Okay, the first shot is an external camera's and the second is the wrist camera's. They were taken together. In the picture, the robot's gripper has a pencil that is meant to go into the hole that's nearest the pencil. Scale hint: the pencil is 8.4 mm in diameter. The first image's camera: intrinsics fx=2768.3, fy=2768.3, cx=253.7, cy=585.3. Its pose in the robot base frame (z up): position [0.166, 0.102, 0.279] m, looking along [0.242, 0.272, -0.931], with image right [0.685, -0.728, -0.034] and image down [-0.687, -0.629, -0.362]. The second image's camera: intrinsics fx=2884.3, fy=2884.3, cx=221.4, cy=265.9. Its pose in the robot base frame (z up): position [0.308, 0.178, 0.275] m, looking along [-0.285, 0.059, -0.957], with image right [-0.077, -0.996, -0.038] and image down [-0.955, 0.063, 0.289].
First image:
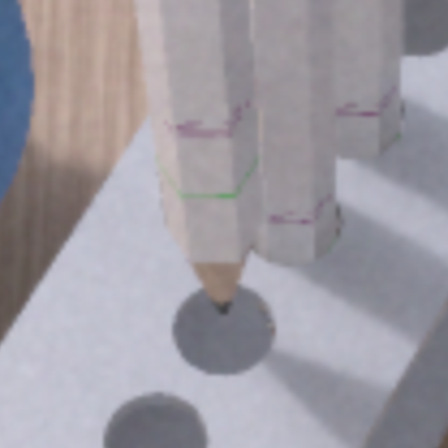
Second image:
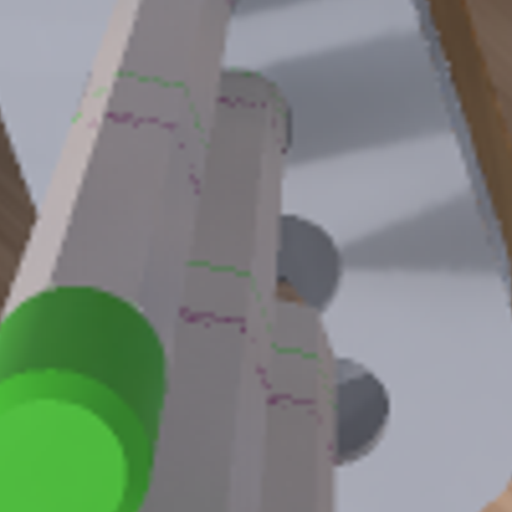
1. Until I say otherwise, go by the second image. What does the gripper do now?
It's lined up and straight, so guide it straight in.

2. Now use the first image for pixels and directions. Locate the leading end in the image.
[223, 311]

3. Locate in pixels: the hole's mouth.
[224, 329]

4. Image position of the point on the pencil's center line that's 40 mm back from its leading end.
[199, 74]

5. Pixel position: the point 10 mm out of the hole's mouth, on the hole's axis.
[219, 277]

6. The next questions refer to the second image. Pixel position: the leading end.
[282, 282]

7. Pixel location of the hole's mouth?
[283, 271]

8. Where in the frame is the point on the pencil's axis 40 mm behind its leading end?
[272, 462]

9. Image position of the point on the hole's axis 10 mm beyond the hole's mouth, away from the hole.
[281, 308]

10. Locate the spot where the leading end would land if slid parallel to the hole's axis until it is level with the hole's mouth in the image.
[283, 269]

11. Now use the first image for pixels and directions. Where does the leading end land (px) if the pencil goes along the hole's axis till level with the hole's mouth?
[225, 328]

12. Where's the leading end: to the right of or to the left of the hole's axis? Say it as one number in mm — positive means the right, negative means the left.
0.1
